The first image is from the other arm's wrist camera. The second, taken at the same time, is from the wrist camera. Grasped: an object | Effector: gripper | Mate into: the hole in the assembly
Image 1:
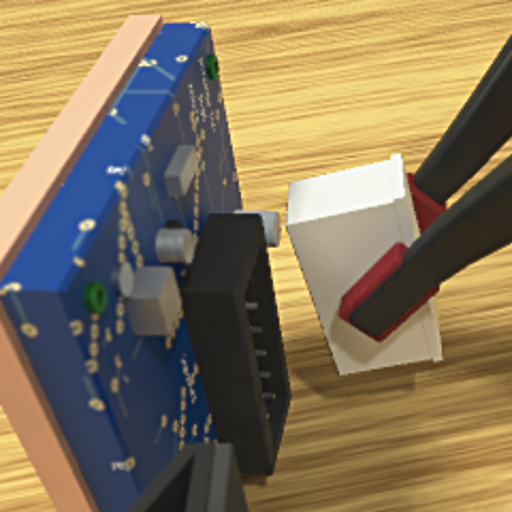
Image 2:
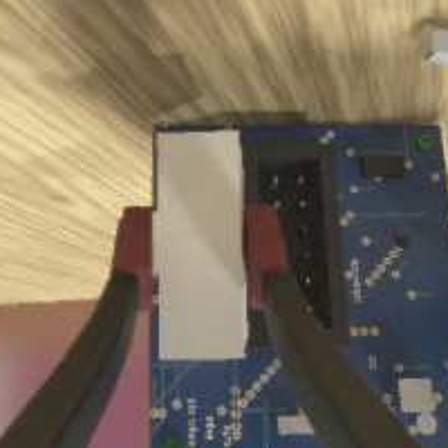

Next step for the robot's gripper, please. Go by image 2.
Swing the object's rear end 6.9° right and 10.6° toward the top of the picture, pivoting on its leading end. Shift the object 18.9 mm right and 2.3 mm toward the top of the picture. Then slide it straight in.

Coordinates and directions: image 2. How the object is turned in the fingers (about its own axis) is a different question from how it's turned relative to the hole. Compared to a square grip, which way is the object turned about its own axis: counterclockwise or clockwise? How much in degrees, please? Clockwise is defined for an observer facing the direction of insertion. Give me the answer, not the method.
Counterclockwise, 0.7°

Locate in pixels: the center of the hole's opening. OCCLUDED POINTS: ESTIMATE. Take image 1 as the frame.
(268, 352)

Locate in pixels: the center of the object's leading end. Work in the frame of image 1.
(315, 284)

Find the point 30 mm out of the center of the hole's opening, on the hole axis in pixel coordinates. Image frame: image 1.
(424, 358)

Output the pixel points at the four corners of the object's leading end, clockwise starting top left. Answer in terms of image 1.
(288, 182), (339, 331), (338, 375), (284, 225)

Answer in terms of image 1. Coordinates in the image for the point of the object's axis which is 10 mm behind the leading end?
(362, 274)

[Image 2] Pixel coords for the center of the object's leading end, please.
(211, 244)

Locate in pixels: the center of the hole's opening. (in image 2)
(293, 240)

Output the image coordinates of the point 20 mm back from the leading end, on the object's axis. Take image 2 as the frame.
(200, 242)

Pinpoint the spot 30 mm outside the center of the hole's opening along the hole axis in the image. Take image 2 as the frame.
(318, 207)

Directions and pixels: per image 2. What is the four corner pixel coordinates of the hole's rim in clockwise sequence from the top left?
(257, 158), (319, 158), (333, 329), (264, 330)

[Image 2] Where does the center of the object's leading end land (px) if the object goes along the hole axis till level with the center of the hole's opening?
(210, 249)

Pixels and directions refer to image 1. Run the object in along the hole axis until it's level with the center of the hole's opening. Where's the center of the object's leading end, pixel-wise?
(284, 283)

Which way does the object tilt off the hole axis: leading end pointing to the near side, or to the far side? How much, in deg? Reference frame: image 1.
Far side, 1.4°
